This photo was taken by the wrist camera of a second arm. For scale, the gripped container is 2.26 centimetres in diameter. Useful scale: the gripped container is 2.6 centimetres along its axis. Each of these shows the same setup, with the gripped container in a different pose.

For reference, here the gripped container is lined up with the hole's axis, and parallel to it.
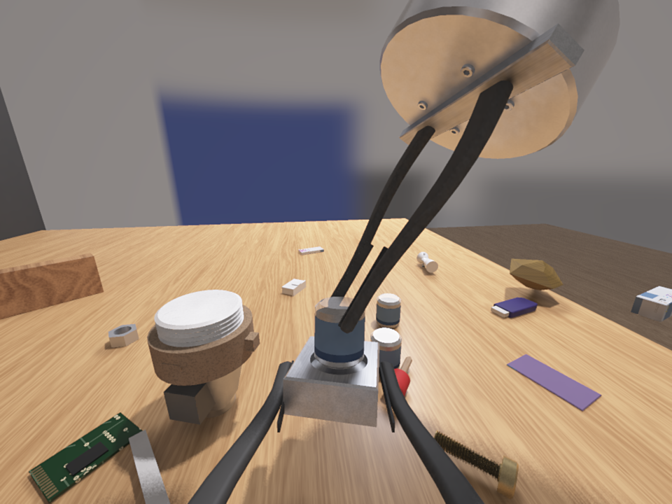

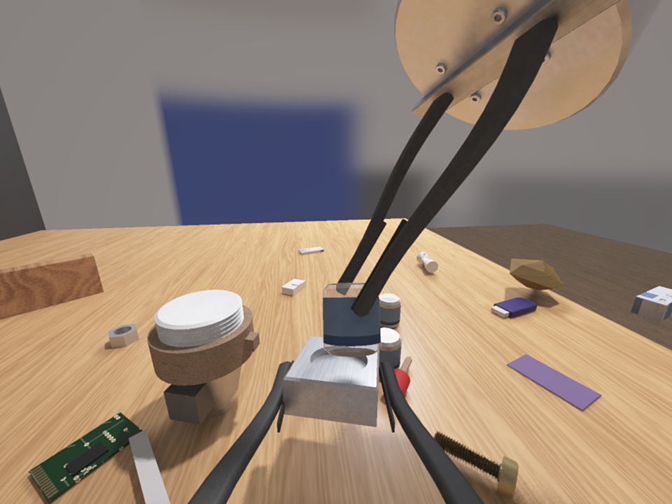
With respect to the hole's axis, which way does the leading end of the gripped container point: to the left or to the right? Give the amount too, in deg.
2.9° right

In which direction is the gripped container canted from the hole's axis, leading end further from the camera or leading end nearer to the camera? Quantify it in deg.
16.0° nearer

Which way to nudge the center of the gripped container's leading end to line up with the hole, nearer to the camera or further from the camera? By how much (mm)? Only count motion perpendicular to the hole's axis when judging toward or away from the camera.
17.2 mm further

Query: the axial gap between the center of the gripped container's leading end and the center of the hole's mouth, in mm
12.1

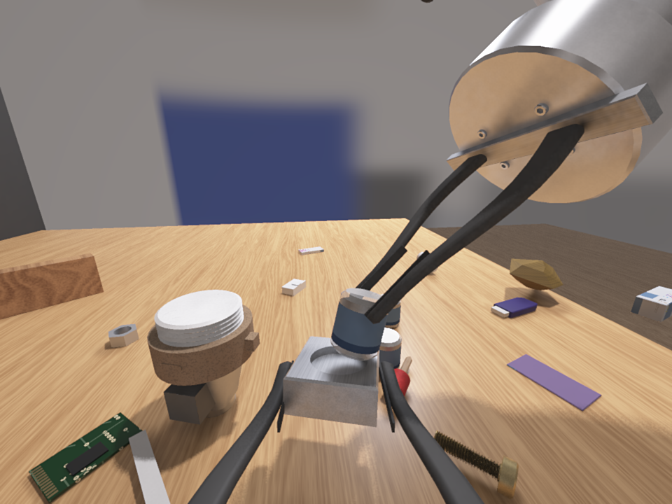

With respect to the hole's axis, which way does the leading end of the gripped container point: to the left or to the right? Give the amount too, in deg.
11.0° left

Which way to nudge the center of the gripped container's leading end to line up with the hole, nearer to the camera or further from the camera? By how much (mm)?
1.5 mm nearer

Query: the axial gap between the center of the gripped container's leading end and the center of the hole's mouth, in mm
4.1

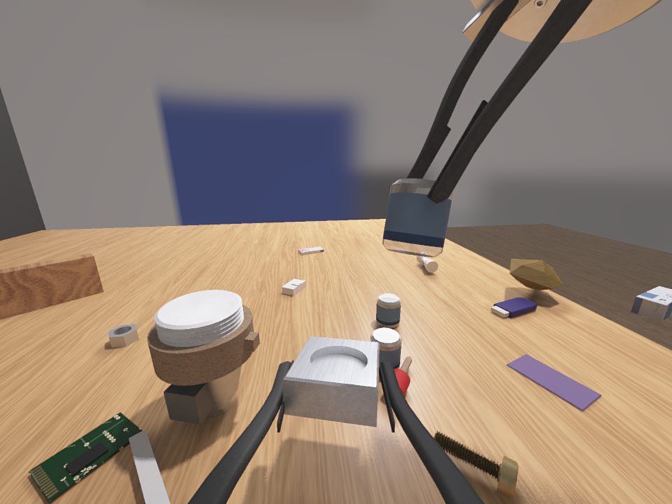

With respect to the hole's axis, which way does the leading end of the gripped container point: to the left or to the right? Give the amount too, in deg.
6.5° left

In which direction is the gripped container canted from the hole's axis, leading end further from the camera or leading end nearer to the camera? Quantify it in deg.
2.2° nearer

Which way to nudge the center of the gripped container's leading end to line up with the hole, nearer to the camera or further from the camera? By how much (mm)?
10.9 mm further

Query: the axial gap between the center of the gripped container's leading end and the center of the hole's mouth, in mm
51.2
